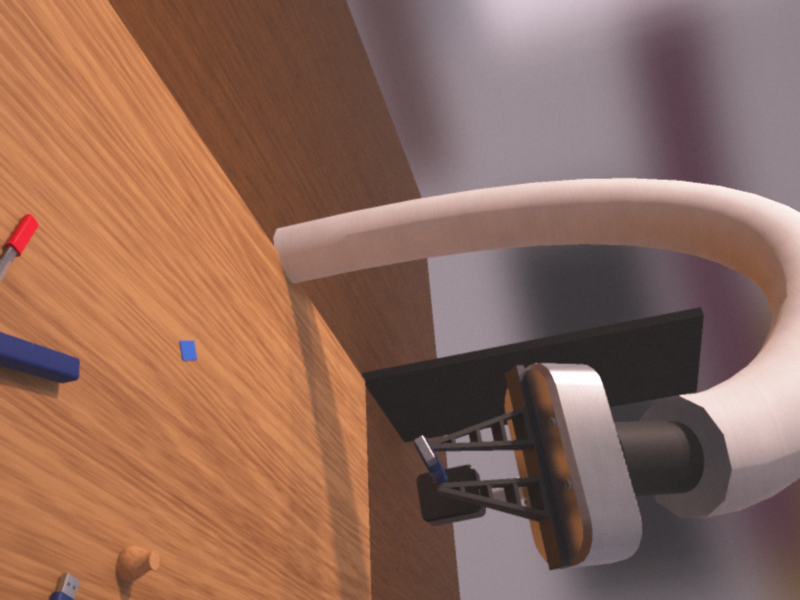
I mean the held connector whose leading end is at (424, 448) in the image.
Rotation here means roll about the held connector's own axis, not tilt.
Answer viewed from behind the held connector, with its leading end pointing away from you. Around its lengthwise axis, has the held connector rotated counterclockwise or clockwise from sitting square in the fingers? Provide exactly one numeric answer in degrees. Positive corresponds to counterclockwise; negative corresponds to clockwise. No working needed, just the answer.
-20
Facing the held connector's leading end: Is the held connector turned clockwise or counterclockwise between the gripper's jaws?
counterclockwise
